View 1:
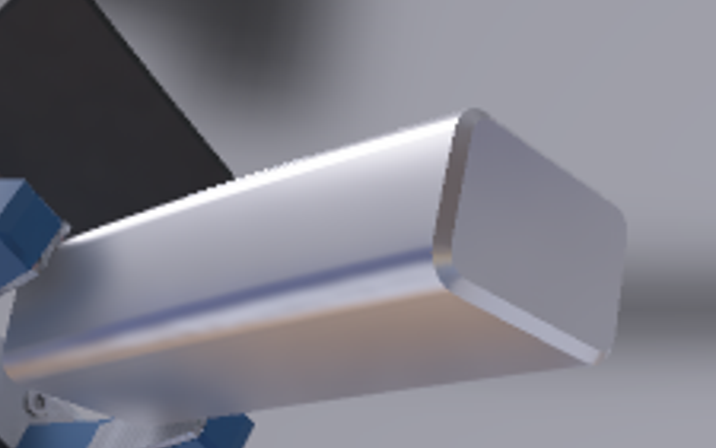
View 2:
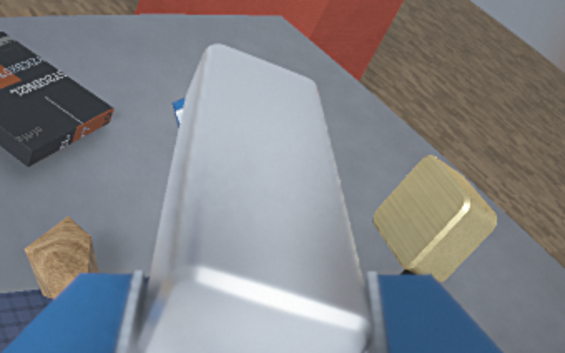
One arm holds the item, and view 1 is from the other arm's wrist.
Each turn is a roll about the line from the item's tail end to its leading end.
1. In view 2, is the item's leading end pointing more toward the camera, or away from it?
Away

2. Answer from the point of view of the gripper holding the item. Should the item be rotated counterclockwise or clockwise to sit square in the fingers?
Counterclockwise

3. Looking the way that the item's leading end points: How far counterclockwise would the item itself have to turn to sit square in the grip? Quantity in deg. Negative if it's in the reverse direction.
24

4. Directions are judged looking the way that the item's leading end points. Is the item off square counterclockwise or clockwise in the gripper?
Clockwise
